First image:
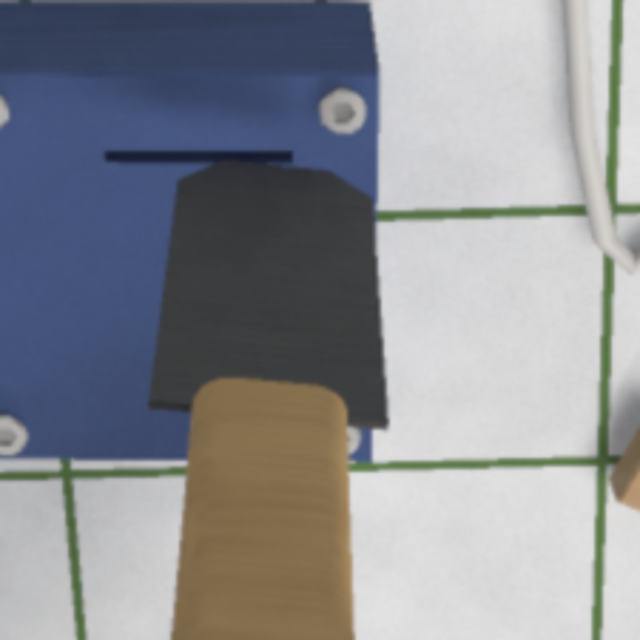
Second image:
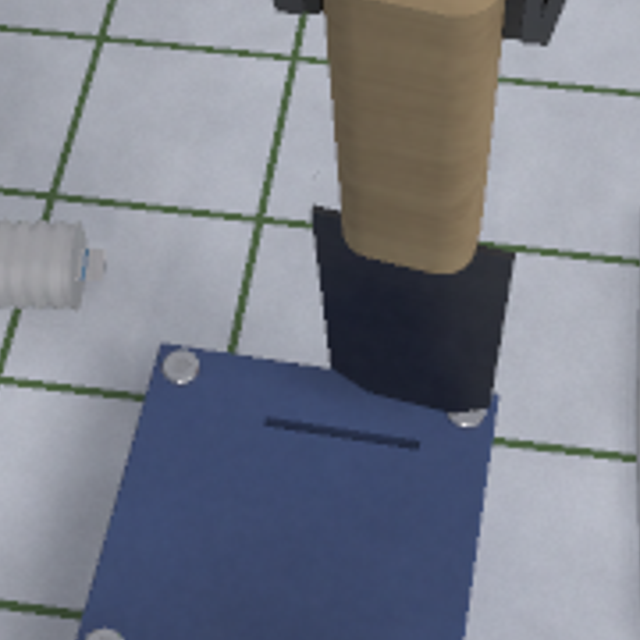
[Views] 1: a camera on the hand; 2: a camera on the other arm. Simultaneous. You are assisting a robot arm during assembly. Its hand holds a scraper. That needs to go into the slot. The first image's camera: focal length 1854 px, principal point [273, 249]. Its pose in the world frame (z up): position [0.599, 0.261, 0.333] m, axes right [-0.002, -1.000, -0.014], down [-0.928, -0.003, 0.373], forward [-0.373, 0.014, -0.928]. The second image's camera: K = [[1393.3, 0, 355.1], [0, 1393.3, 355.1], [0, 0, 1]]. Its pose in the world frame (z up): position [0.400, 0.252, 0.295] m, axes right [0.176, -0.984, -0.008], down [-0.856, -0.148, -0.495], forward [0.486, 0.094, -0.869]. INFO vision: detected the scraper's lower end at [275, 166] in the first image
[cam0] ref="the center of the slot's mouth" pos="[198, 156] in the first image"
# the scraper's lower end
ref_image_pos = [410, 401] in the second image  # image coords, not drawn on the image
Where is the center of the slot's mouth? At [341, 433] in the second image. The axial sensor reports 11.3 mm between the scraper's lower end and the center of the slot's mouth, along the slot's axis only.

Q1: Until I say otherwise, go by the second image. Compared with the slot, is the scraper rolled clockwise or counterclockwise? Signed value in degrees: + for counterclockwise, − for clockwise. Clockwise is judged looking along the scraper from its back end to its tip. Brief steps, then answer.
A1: Across its tip, its midline runs from [367, 391] to [452, 412]
Matched to the slot, that would run from [366, 395] to [453, 408]
So it's rolled about 6° clockwise
Final answer: -6

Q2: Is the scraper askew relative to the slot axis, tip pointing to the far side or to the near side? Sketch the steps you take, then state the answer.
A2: Tip at [410, 401]
50 mm back along its center line: [411, 274]
If it were straight, that would be at [419, 235]
The difference has a component of 37.4 px to the near side
At about 5.97 px/mm, that's 37.4 / 5.97 = 6.3 mm
Its back end leans asin(6.3 / 50) = 7° that way, so its tip points to the far side
Final answer: far side

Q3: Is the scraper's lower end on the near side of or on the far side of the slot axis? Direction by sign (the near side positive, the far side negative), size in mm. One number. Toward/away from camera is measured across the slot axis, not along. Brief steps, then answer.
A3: The second image: tip at [410, 401], slot at [341, 433]
The first image: tip at [275, 166], slot at [198, 156]
Let g be the gap along the axis, d the offset away from the second image's camera, and s the offset to the right in the second image
s ≈ 11.9 mm
In the second image it looks 5.0 mm out along the axis: 0.45 g + 0.89 d - 0.05 s = 5.0
In the first image it looks -0.3 mm out along the axis: 0.33 g - 0.89 d - 0.3 s = -0.3
Solving: g = 11.4 mm, d = 0.5 mm
Final answer: -0.5

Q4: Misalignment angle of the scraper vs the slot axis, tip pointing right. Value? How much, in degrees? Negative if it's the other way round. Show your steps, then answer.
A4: Tip at [410, 401]
50 mm back along its center line: [411, 274]
If it were straight, that would be at [419, 235]
The difference has a component of 7.5 px left
At about 7.17 px/mm, that's 7.5 / 7.17 = 1.0 mm
Its back end leans asin(1.0 / 50) = 1° that way, so its tip points right
Final answer: 1

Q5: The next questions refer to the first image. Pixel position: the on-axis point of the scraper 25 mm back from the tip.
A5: [273, 252]

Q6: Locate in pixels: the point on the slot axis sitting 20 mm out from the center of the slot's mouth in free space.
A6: [191, 204]

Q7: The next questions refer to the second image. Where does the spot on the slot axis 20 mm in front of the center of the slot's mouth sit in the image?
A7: [339, 379]

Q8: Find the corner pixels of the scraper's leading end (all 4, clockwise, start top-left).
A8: [368, 389], [452, 411], [452, 414], [367, 392]

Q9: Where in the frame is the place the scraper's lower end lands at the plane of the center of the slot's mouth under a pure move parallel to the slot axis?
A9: [408, 431]

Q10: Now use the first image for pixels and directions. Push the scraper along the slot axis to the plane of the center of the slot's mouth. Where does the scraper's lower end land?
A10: [276, 141]
